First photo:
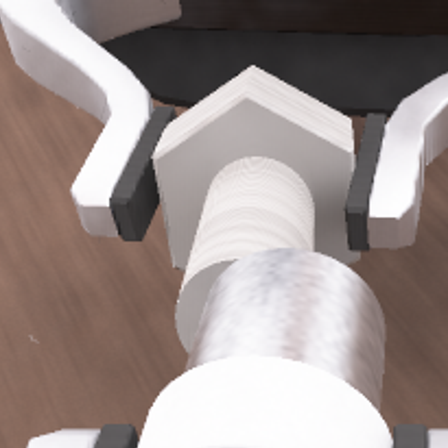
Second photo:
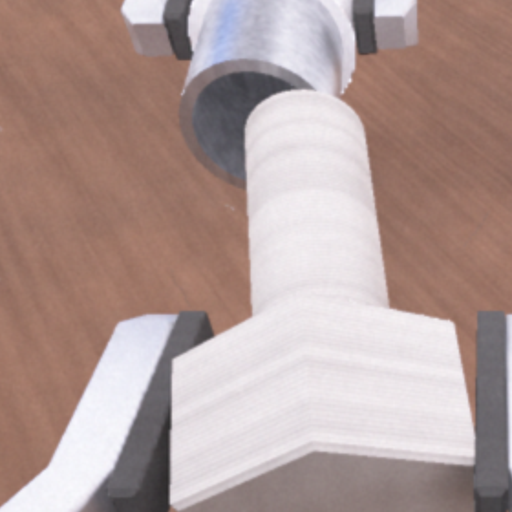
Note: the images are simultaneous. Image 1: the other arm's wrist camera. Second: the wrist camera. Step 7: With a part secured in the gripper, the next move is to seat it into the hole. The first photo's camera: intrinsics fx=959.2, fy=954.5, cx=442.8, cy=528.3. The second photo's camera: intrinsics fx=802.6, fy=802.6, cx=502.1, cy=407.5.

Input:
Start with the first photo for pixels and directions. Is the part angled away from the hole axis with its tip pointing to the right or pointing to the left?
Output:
Right
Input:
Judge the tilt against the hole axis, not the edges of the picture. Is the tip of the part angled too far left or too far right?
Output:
Too far right
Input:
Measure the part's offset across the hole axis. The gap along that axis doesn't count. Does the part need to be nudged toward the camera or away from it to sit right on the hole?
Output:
Toward it
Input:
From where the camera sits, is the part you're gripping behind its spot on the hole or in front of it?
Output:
Behind
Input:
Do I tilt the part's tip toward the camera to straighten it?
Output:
No.
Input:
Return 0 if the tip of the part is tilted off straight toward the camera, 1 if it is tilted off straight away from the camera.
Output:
0
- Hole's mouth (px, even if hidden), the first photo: (295, 328)
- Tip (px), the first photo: (244, 323)
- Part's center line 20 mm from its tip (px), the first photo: (256, 242)
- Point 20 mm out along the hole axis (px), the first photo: (316, 220)
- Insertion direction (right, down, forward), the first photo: [0.00, 0.72, -0.70]
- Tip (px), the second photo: (306, 138)
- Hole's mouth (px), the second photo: (260, 131)
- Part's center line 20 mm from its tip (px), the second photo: (319, 288)
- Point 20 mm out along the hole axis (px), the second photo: (238, 260)
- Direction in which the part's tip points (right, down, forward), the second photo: [-0.18, -0.86, 0.47]
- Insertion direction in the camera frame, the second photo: [-0.08, -0.79, 0.60]
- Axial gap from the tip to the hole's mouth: 1 mm
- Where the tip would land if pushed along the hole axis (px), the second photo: (306, 131)
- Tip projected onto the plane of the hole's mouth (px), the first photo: (242, 331)
